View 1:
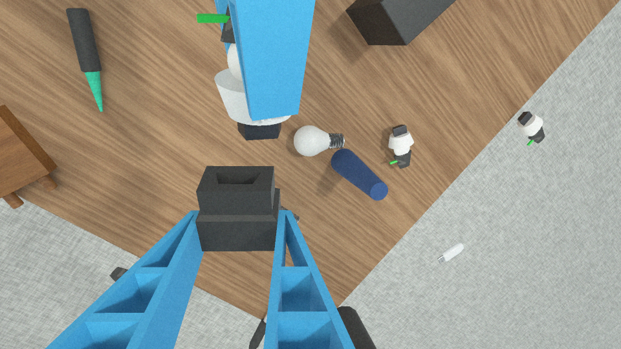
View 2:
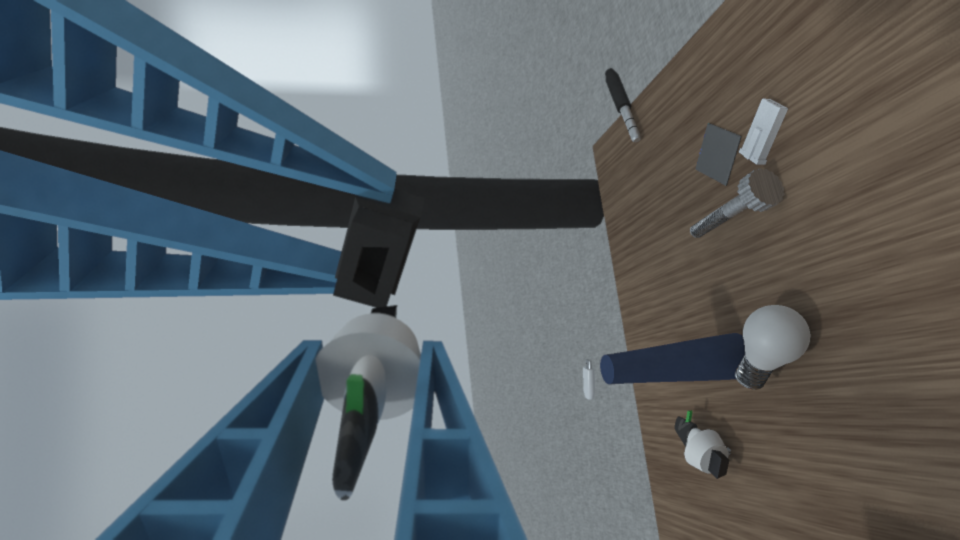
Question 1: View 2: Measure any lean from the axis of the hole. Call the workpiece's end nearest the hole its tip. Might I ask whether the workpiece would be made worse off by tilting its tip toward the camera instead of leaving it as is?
Yes

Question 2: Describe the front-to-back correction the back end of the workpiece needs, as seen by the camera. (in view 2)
Leaning toward the camera

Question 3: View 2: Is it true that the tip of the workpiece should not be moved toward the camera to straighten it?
Yes

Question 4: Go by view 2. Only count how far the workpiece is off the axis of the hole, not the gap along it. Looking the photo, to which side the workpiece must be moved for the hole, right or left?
Left

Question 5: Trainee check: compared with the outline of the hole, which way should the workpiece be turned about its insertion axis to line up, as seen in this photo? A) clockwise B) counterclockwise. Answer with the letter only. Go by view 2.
A

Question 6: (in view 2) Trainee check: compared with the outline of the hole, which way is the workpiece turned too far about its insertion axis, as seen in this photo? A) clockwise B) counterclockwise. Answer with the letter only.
B

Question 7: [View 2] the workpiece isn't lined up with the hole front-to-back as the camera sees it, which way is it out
back, away from the camera

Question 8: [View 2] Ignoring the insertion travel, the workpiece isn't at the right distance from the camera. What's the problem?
It's too far from the camera.
